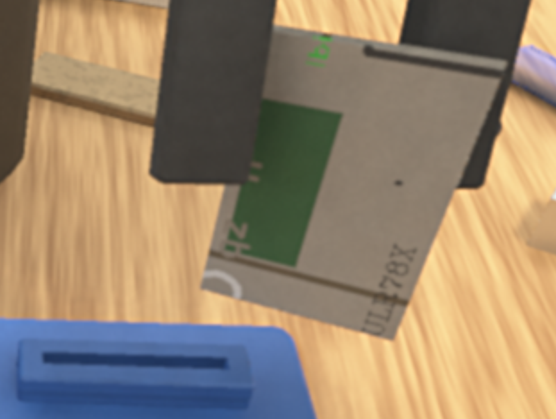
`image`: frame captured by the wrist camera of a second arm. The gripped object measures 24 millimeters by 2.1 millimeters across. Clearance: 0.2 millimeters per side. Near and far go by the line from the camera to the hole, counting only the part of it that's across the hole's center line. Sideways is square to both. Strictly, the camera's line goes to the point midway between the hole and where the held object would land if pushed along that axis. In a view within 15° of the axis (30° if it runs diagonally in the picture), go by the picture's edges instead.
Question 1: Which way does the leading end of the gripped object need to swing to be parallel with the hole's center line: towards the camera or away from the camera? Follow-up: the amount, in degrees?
Away, 6.0°

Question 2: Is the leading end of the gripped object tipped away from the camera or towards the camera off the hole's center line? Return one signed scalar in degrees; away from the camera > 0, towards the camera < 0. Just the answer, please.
-6.0

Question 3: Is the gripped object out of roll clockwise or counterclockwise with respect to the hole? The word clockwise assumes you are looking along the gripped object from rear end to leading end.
Clockwise

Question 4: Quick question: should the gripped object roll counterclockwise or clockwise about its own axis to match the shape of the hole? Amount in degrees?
Counterclockwise, 27.5°

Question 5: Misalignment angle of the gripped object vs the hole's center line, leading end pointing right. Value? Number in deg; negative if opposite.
2.1

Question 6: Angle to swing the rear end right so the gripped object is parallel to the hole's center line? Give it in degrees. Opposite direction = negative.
2.1

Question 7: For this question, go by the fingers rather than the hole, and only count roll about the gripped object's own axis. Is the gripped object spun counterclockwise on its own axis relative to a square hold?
No

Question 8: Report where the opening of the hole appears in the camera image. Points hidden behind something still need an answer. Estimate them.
[134, 360]

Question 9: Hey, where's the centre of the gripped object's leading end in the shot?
[294, 311]

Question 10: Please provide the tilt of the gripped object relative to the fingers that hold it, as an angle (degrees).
18.7°

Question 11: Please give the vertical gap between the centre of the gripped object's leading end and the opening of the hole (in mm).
7.7 mm

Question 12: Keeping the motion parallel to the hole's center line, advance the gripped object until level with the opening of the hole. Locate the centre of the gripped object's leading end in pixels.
[277, 358]
